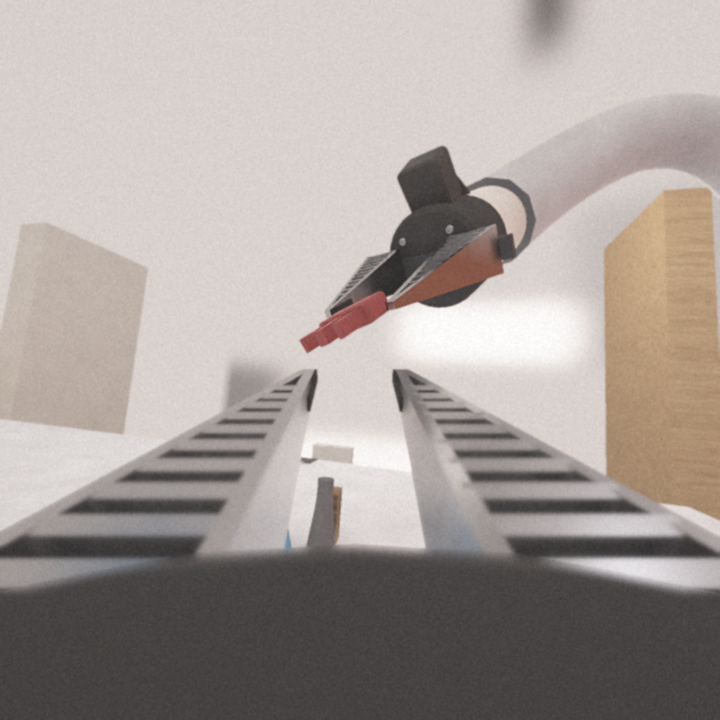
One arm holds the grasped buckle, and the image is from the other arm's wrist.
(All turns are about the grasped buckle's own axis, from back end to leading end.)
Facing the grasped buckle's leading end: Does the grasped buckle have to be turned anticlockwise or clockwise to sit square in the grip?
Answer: Clockwise

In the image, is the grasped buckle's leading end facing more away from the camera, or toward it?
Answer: Toward
